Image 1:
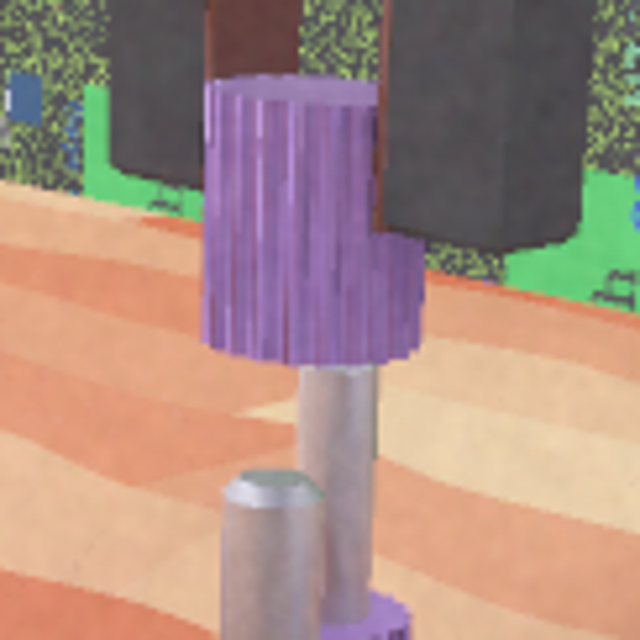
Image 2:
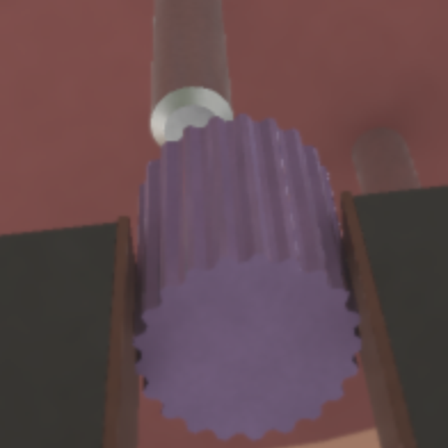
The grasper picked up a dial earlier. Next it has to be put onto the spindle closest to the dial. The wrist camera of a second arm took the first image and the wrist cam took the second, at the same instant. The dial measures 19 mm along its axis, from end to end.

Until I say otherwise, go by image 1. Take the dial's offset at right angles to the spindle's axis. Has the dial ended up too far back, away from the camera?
No
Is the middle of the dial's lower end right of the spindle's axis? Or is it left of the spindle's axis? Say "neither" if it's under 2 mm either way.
Right
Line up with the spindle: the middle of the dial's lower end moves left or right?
Left
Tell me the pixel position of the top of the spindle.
x=274, y=477
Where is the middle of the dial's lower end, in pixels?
x=311, y=340
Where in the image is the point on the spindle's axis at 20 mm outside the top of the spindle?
x=281, y=225
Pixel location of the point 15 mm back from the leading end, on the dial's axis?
x=318, y=142
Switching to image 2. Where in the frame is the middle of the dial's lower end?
x=234, y=196
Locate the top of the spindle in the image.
x=192, y=129
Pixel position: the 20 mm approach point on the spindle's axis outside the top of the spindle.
x=197, y=262
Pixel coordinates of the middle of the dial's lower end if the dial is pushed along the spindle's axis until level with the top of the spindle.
x=228, y=125
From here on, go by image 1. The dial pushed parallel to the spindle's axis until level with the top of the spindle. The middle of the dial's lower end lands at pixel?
x=306, y=487
